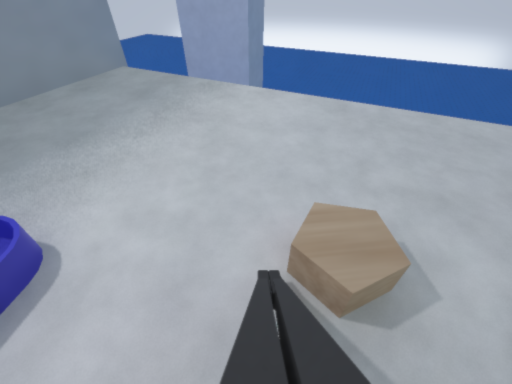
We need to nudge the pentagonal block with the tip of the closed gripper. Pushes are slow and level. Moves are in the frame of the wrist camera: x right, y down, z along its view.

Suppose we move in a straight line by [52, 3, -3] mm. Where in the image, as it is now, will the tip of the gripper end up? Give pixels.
[348, 282]

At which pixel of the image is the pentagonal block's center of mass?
[341, 253]

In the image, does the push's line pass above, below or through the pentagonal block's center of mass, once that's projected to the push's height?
Below it

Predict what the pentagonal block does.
It slides, and turns counterclockwise by about 30° (seen from above).

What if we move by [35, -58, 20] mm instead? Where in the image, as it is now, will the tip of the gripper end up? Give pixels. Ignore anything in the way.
[313, 190]
